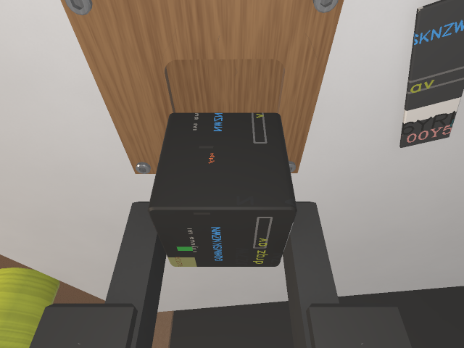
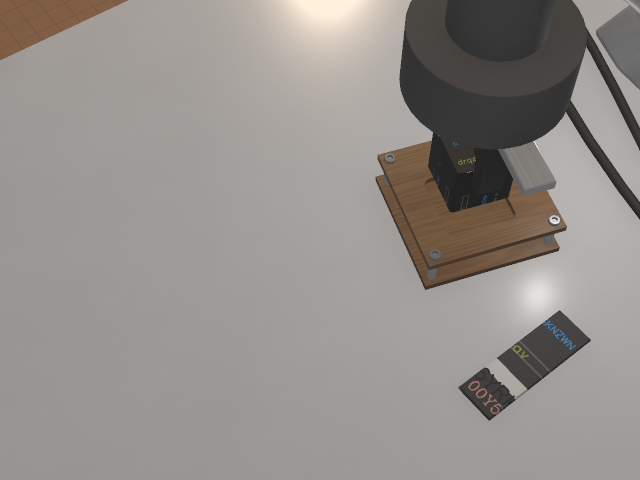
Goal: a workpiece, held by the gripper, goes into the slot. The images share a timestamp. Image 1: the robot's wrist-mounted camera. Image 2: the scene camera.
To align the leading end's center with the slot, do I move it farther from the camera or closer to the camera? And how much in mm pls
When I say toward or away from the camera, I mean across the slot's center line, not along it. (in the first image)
Closer, 3.6 mm

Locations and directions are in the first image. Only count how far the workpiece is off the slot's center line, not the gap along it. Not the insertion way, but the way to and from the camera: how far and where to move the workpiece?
3.6 mm closer to the camera

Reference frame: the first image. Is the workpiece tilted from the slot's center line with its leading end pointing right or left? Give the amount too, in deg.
0°
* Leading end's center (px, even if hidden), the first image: (225, 151)
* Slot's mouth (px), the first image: (225, 110)
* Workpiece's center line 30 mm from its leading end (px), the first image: (224, 225)
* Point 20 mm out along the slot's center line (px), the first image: (225, 146)
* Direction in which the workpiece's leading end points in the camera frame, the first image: [0.00, -0.77, 0.64]
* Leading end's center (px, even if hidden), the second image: (467, 181)
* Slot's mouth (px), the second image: (469, 199)
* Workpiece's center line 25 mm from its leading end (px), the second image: (473, 153)
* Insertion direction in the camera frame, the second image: [-0.01, 0.55, 0.84]
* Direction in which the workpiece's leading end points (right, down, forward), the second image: [-0.01, 0.55, 0.84]
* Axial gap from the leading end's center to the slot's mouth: 19.0 mm
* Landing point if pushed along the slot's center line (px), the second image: (463, 200)
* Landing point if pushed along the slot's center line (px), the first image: (226, 117)
